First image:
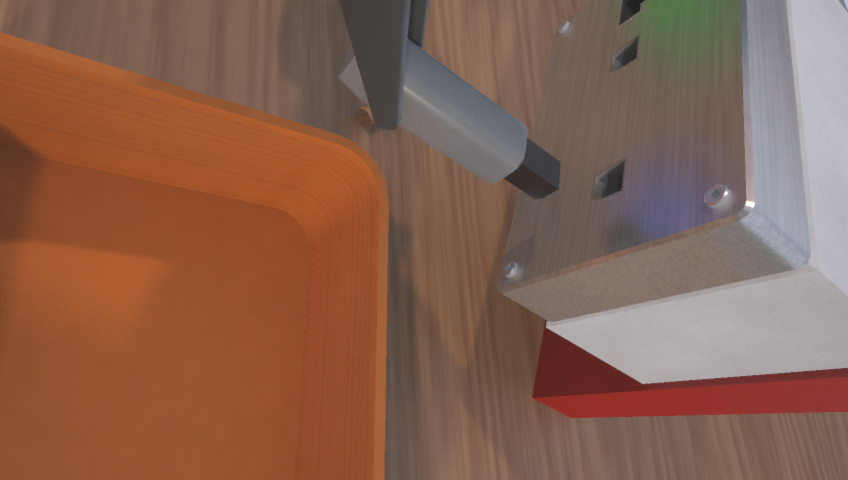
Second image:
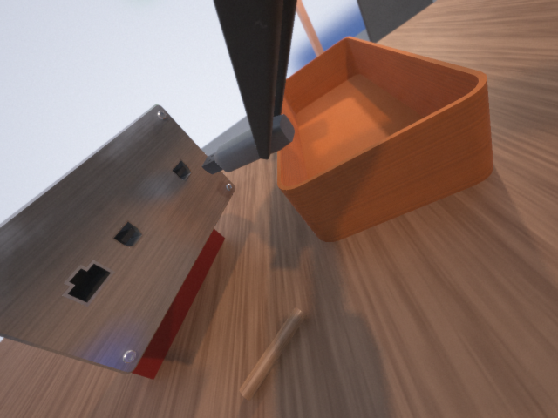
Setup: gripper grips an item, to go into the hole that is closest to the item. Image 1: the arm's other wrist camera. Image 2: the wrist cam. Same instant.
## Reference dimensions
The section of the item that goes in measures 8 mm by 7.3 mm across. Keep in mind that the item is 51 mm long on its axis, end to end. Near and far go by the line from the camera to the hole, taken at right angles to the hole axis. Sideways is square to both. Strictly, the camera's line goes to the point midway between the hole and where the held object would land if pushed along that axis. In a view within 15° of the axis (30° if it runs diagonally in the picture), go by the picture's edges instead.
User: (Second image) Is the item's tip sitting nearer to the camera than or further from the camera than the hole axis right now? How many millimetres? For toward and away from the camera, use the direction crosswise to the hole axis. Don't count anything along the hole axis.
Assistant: 7.3 mm further
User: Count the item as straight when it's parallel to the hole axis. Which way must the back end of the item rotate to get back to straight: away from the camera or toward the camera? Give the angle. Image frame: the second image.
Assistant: Toward the camera, 2°
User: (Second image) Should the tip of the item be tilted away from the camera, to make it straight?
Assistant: Yes
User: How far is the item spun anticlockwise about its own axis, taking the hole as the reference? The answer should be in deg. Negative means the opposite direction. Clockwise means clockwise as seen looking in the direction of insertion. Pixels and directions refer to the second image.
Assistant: 6
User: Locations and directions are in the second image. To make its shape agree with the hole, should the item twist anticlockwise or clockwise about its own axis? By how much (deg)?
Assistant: 6° clockwise
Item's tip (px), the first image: [548, 183]
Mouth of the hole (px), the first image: [608, 181]
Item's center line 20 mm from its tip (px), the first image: [480, 136]
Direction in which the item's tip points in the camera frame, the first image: [0.80, 0.45, 0.39]
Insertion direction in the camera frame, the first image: [0.80, 0.47, 0.38]
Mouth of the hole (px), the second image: [182, 170]
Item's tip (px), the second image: [209, 166]
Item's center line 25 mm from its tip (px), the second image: [242, 150]
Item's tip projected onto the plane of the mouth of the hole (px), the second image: [196, 172]
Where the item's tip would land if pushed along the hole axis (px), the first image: [584, 209]
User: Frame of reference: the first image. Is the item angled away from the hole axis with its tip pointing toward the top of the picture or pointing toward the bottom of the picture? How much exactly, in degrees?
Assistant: 1° up
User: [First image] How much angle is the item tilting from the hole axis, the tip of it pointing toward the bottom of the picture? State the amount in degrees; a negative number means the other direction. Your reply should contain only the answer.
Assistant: -1
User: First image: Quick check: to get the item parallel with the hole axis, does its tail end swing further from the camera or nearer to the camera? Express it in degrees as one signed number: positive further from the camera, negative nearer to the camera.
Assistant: 1
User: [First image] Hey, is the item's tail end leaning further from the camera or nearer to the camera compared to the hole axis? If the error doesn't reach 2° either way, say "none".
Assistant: none
